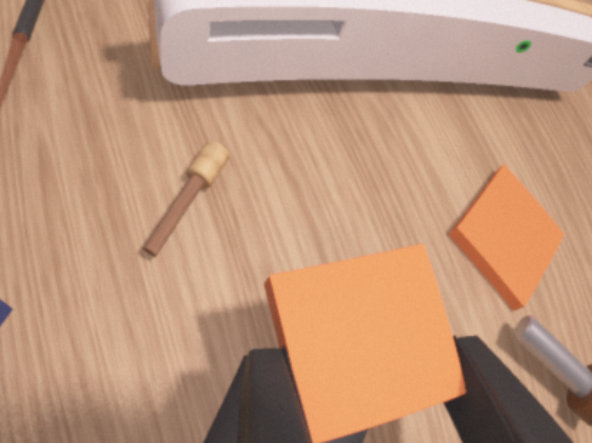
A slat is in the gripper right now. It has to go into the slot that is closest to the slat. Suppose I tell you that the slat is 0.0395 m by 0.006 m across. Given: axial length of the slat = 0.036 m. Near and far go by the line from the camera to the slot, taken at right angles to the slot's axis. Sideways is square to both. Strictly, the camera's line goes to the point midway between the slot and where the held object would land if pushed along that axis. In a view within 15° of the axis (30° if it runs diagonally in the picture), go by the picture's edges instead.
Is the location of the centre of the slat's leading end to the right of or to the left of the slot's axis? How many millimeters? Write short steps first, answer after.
Leading end at (347,262), slot at (278,29)
Gap along the axis ≈ 70.9 mm
Pushed straight in, it lands at (278,29)
Its miss has a component of 0.0 px to the left
Scale that way ≈ 3.39 px/mm
Offset = 0.0 / 3.39 = 0.0 mm
=> 0.0 mm
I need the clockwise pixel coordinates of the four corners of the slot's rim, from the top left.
(211,22), (345,22), (338,37), (209,40)
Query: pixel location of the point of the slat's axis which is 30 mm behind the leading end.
(382,393)
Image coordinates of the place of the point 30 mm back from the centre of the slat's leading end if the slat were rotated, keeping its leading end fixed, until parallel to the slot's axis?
(373,396)
